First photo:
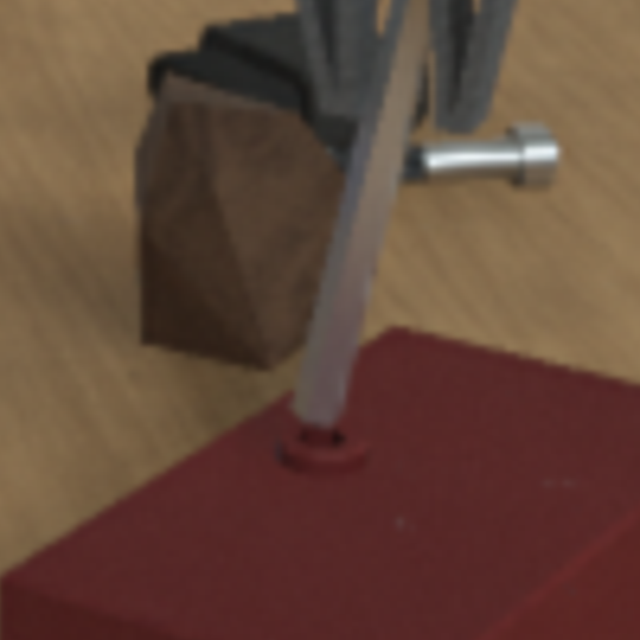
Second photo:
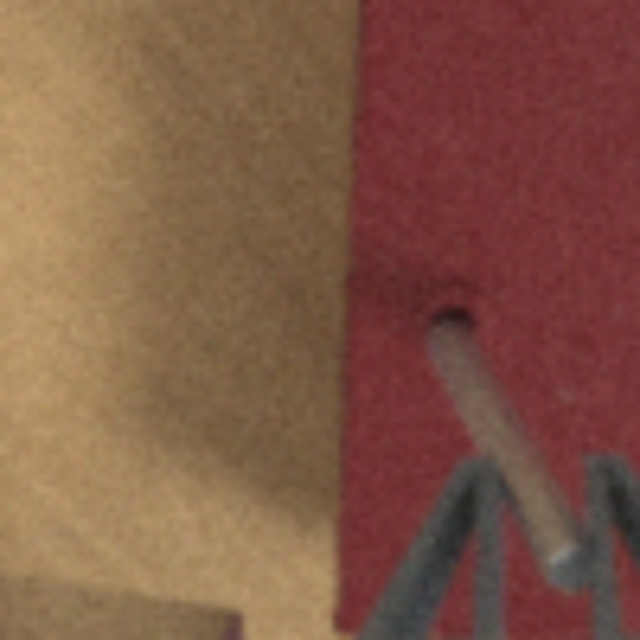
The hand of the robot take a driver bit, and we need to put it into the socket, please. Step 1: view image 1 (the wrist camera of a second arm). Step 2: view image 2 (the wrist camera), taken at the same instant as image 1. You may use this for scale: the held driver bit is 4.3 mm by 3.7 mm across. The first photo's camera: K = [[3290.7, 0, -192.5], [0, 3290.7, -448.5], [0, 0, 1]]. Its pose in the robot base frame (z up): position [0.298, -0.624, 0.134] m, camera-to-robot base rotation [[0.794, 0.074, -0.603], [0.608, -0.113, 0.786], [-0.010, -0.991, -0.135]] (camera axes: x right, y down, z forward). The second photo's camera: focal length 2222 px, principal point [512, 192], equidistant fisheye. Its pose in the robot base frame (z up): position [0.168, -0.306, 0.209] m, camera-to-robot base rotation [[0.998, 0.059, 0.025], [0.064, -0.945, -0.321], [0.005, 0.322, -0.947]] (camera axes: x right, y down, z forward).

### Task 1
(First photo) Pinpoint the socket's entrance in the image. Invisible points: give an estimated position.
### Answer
[321, 438]
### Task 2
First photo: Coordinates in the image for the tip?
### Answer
[314, 415]
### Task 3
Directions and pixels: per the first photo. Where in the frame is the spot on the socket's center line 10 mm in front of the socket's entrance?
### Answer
[322, 326]
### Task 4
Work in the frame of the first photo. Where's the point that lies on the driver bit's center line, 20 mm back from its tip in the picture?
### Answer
[366, 206]
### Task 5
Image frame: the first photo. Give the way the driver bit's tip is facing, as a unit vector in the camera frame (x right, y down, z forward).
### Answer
[-0.17, 0.95, 0.27]
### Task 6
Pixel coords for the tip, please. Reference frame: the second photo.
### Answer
[448, 339]
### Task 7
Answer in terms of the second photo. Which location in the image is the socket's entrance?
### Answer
[453, 326]
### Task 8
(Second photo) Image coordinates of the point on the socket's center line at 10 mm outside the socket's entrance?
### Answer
[451, 369]
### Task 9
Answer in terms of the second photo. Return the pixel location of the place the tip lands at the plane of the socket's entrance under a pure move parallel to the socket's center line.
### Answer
[448, 330]
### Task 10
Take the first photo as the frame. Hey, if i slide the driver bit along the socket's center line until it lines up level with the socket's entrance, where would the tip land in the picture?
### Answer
[314, 438]
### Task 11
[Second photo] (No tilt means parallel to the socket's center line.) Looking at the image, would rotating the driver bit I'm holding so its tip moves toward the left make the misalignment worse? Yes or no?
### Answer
Yes
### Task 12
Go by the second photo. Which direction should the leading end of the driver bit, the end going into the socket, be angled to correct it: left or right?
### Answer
right
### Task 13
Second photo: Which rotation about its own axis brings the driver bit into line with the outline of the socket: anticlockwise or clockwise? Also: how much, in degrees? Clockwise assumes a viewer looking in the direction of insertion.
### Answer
Hard to tell from this view: somewhere between 20° clockwise and 16° anticlockwise. A closer look or another angle would help.
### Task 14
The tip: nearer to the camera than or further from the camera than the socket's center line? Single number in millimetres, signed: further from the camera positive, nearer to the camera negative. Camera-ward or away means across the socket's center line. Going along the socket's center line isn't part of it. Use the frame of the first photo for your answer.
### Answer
-0.1
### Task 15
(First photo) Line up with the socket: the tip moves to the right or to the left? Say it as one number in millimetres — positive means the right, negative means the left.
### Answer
0.6
